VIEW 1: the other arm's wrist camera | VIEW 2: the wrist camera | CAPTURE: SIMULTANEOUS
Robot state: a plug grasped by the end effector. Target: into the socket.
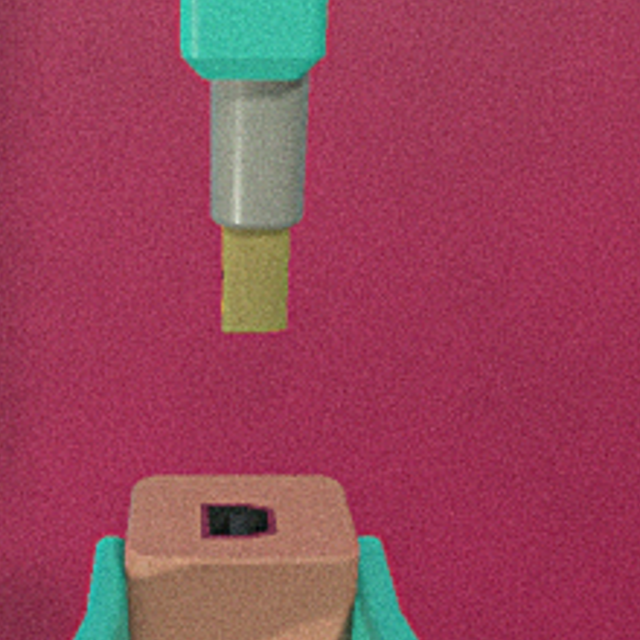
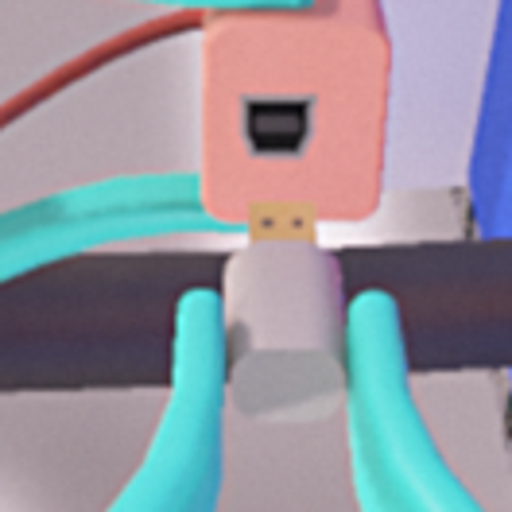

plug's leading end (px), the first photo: (253, 323)
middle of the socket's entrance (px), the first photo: (238, 520)
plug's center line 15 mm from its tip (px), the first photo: (256, 188)
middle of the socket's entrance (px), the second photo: (277, 126)
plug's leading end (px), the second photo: (280, 226)
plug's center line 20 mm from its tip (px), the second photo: (284, 314)
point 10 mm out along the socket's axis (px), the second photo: (278, 159)
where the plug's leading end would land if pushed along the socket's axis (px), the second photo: (276, 135)
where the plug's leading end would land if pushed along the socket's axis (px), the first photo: (248, 521)
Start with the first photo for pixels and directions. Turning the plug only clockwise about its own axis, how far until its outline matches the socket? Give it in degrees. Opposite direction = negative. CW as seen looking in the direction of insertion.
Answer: 0
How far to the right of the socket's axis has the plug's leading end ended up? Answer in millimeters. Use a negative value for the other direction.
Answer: 1
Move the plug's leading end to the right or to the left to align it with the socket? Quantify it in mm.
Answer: left, 1 mm
